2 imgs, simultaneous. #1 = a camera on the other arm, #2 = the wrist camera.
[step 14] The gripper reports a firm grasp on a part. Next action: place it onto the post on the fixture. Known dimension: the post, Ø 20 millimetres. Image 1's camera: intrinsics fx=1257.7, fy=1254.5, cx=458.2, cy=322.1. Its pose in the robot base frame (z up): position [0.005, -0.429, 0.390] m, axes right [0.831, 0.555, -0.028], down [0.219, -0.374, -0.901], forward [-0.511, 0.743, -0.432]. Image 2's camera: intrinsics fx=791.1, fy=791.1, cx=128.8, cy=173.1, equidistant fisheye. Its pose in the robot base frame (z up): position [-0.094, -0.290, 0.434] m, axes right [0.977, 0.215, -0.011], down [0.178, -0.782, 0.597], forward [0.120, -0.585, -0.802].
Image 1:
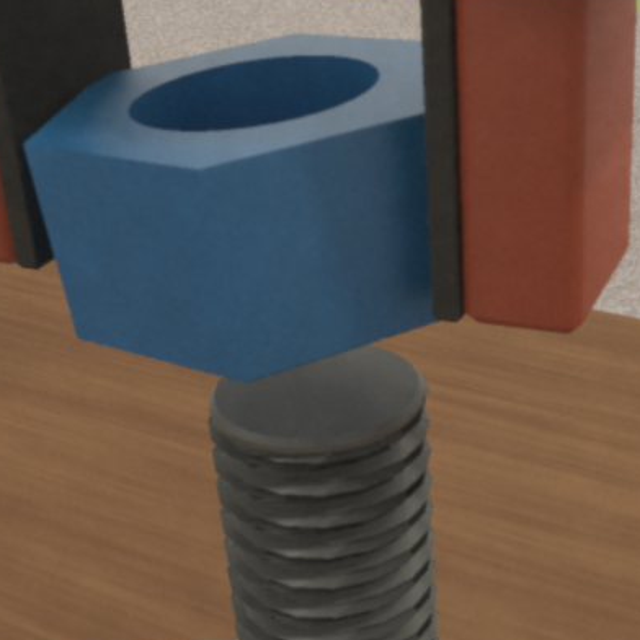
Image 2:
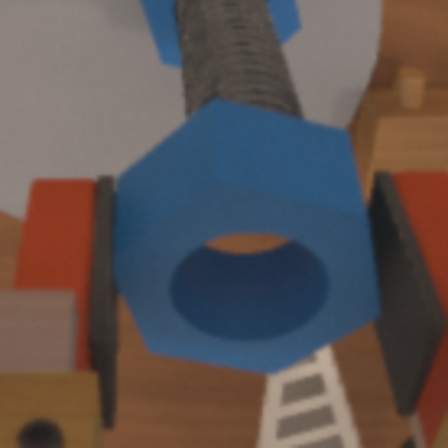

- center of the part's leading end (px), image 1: (290, 279)
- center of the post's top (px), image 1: (317, 386)
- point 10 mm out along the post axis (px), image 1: (308, 283)
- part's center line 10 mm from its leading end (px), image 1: (270, 171)
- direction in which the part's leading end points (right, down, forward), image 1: [0.11, 0.89, 0.45]
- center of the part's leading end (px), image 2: (245, 202)
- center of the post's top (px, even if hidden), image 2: (254, 169)
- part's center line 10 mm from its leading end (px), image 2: (247, 252)
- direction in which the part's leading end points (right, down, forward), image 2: [0.08, -0.63, 0.77]
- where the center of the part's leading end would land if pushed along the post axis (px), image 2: (238, 162)
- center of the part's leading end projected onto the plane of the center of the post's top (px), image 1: (299, 376)

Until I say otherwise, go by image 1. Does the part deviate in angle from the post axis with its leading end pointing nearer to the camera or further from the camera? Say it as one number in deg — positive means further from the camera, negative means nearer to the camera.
0

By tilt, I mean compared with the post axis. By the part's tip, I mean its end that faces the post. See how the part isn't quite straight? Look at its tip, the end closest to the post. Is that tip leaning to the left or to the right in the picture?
Right

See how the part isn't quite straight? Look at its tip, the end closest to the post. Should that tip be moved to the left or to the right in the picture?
Left

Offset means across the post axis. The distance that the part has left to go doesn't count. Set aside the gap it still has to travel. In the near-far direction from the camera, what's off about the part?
It's too far from the camera.
